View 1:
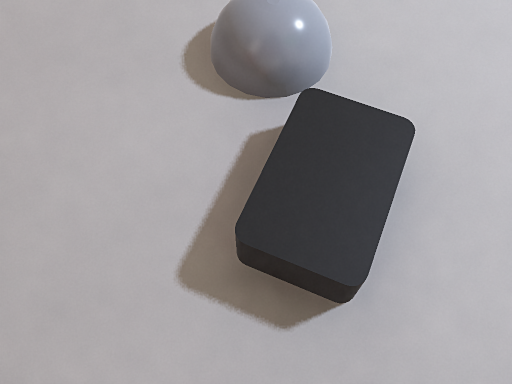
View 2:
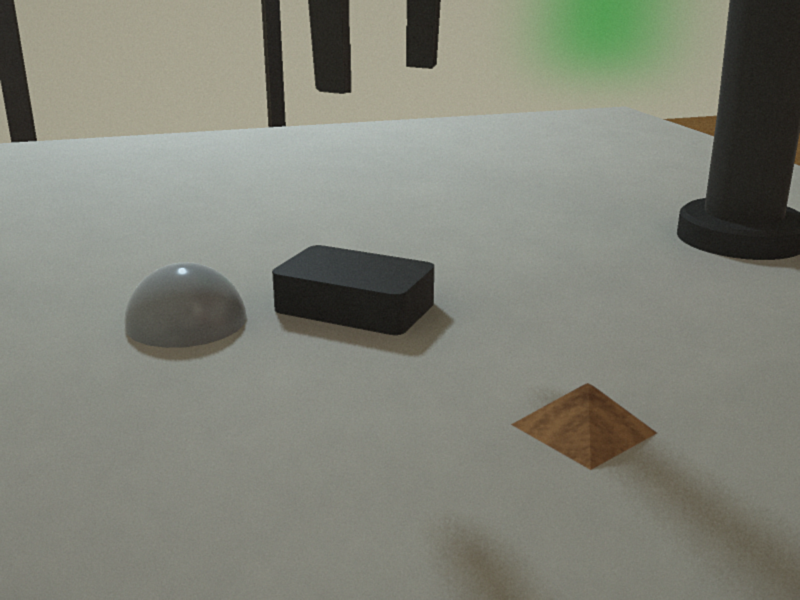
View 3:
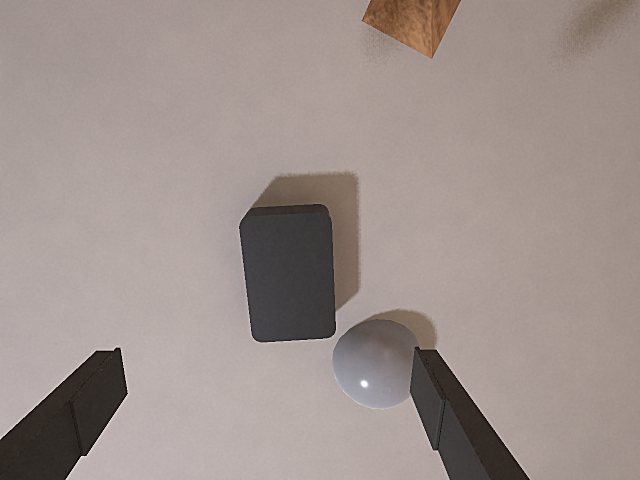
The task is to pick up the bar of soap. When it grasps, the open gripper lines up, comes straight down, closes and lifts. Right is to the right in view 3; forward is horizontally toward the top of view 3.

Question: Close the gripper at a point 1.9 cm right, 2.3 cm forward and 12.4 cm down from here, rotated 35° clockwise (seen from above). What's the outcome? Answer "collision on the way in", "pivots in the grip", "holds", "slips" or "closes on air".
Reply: slips
